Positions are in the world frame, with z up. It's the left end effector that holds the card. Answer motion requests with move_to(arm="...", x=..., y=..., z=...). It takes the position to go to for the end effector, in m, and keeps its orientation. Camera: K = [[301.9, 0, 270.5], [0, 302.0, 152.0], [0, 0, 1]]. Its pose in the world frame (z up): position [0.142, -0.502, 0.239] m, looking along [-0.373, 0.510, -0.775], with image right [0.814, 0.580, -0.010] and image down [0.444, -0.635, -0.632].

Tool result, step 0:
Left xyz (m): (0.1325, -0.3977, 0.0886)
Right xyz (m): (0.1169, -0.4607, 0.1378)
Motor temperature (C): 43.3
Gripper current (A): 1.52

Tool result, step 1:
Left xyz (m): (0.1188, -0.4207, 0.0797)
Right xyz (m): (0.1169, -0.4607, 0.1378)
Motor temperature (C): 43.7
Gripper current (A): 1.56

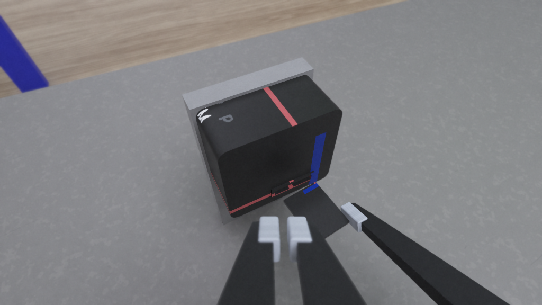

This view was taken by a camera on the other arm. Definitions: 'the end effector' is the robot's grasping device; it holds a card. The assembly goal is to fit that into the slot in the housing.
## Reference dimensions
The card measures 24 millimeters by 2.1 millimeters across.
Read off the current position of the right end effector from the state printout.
(0.1169, -0.4607, 0.1378)
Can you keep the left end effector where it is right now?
move_to(arm="left", x=0.1188, y=-0.4207, z=0.0797)
